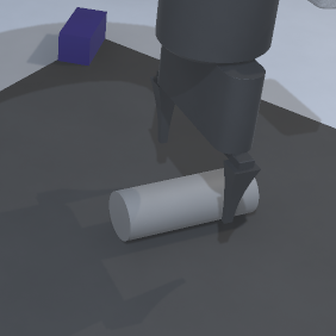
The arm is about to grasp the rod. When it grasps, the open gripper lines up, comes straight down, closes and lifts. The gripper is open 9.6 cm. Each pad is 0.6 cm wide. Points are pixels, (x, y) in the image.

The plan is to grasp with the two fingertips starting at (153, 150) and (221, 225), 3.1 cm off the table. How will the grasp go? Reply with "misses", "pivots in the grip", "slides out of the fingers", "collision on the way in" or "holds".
slides out of the fingers
